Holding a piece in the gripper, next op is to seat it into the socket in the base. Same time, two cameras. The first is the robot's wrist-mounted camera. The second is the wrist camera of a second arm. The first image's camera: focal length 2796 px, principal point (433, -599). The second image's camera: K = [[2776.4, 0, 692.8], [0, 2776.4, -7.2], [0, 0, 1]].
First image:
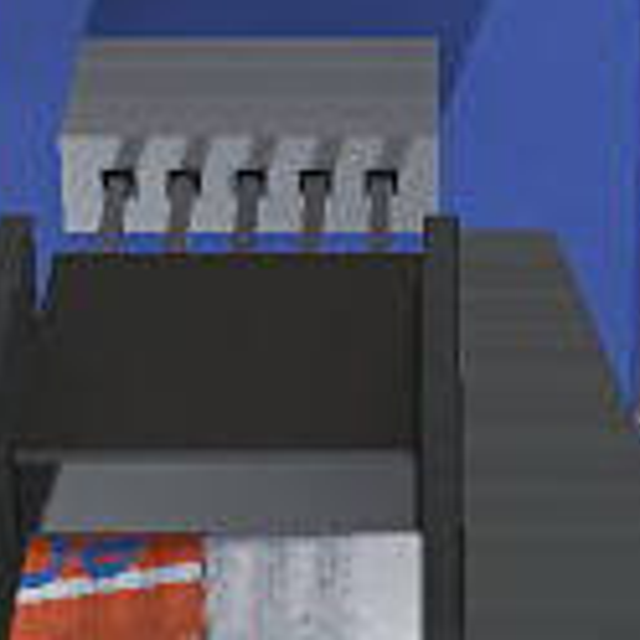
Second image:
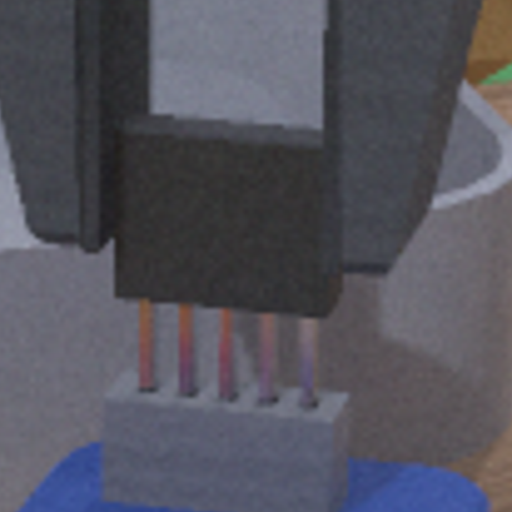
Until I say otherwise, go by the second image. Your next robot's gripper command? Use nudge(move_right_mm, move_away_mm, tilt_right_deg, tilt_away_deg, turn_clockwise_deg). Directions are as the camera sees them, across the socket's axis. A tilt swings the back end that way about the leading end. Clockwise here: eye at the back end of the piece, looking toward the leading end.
nudge(0.0, 0.0, 0, 0, 0)
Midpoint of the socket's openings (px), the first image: (250, 185)
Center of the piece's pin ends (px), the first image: (249, 186)
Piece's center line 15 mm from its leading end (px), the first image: (230, 369)
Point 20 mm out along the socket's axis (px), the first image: (223, 440)
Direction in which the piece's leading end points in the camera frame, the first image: [0.00, -0.32, 0.95]
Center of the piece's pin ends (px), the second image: (227, 394)
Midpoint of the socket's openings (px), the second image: (227, 395)
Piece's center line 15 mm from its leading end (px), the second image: (228, 228)
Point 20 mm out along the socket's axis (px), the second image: (228, 174)
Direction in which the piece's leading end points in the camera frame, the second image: [-0.05, 0.96, 0.26]
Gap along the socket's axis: 0.2 mm
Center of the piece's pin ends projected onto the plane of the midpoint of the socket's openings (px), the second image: (227, 395)
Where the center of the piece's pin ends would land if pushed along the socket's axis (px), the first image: (250, 185)
